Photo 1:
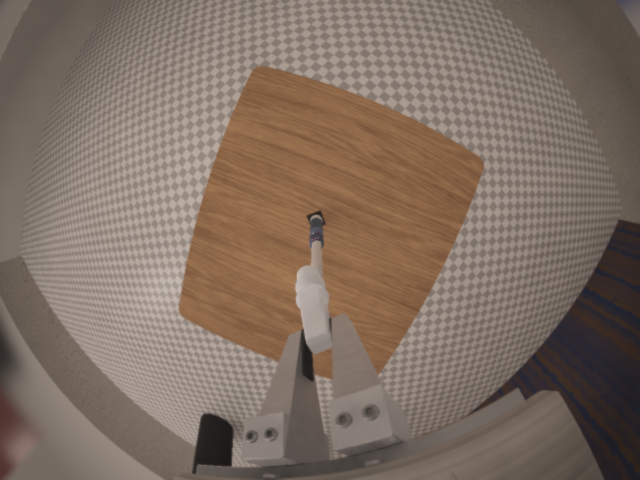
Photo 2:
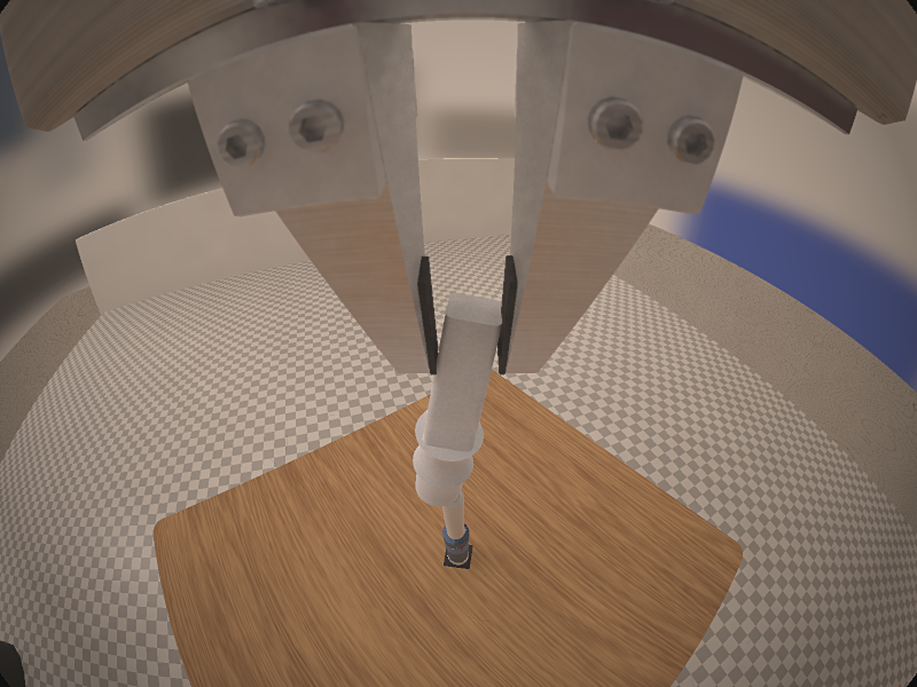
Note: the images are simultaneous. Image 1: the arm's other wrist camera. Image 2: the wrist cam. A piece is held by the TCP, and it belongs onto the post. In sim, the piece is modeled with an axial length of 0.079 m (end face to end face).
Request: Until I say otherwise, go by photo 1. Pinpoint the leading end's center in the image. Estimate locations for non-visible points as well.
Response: x=308, y=275
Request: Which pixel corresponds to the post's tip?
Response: x=316, y=275
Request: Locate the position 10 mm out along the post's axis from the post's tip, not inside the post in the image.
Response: x=316, y=282
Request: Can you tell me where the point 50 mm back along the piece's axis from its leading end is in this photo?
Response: x=314, y=310
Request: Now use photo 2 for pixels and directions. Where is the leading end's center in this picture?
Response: x=438, y=486
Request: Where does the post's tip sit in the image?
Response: x=452, y=495
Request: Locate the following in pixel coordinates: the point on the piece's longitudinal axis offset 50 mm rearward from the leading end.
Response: x=456, y=401
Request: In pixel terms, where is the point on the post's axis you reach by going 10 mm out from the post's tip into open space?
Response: x=451, y=486
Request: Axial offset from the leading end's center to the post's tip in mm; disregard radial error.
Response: 1.5 mm
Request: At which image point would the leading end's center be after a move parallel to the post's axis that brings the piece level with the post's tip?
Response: x=438, y=488
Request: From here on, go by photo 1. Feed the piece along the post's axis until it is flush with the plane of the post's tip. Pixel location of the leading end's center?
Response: x=308, y=274
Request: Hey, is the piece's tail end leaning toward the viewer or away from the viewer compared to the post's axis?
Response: toward
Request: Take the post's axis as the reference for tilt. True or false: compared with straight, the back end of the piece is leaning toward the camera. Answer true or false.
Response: true
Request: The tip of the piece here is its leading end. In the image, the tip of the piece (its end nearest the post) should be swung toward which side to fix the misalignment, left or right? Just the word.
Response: right
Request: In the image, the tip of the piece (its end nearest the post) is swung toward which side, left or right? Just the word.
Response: left
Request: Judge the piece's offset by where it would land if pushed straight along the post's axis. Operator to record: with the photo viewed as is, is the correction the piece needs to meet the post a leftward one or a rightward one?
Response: Rightward
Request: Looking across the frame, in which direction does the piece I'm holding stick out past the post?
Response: To the left.
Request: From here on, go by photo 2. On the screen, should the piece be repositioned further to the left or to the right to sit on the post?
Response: It should be repositioned further to the right.
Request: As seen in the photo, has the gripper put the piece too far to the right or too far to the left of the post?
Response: It has put it too far to the left.
